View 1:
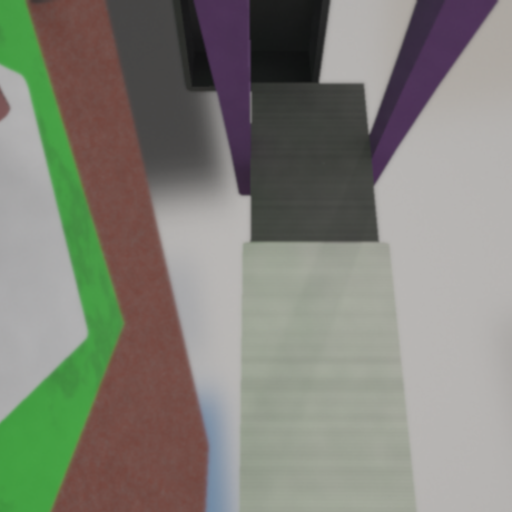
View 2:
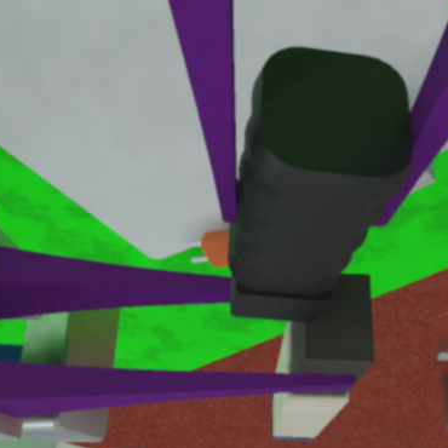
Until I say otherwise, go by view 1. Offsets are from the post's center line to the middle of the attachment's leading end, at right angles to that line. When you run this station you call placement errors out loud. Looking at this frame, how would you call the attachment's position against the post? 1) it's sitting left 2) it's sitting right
1
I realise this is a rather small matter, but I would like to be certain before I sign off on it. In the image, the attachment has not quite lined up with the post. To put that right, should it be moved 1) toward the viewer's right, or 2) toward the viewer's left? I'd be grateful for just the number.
1
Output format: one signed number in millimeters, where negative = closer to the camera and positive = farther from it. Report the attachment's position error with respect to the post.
-17.7
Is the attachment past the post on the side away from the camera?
No
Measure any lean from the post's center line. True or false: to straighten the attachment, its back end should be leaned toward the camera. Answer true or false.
true
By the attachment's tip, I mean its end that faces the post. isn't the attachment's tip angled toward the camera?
yes
